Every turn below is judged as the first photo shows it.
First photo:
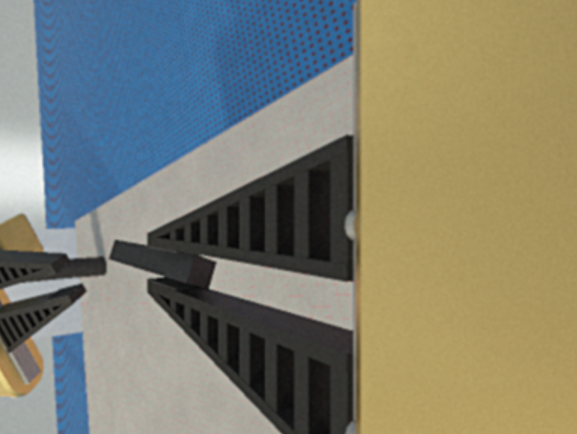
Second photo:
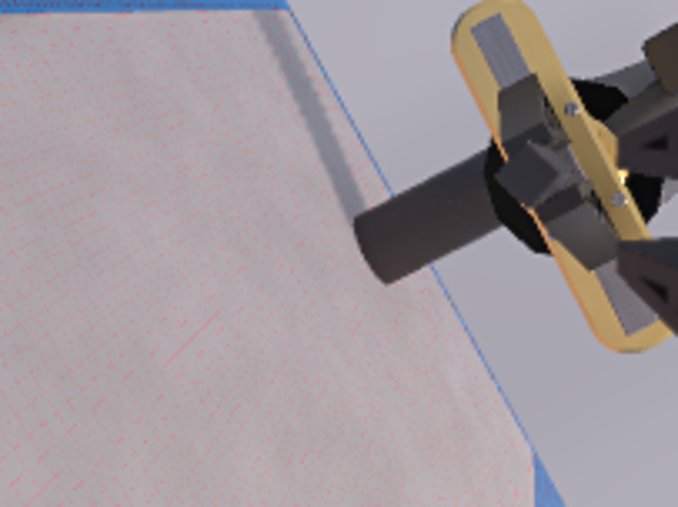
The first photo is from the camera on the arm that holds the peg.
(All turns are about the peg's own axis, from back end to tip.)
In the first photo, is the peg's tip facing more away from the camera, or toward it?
away

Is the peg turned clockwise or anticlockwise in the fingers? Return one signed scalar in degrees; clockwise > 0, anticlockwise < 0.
20
